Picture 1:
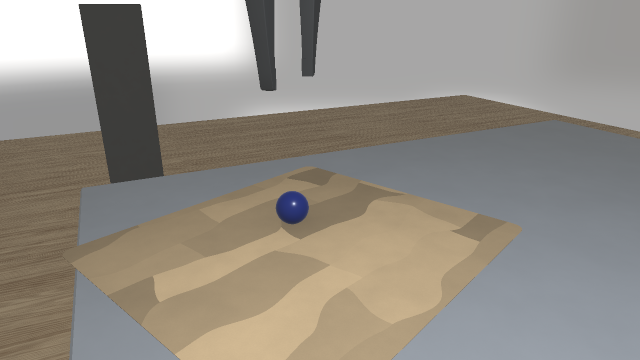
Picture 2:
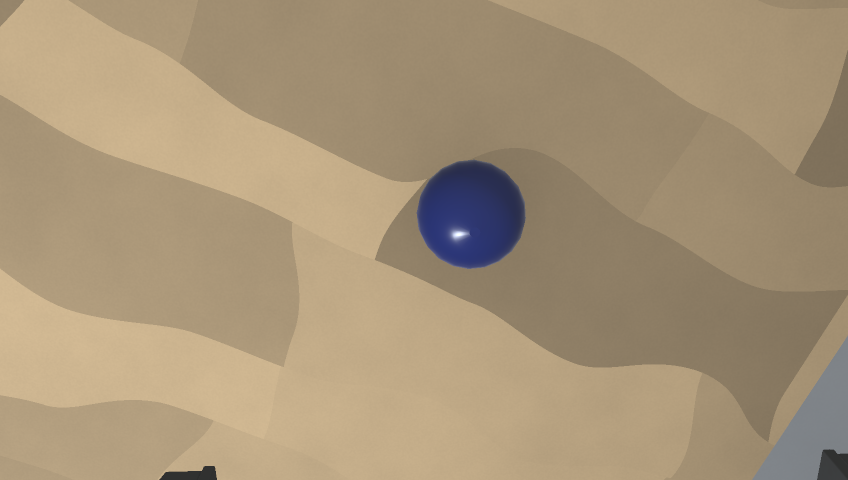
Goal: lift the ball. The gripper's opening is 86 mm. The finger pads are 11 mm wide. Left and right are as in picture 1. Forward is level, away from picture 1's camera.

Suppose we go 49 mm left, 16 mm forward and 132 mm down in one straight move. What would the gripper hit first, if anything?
Nothing
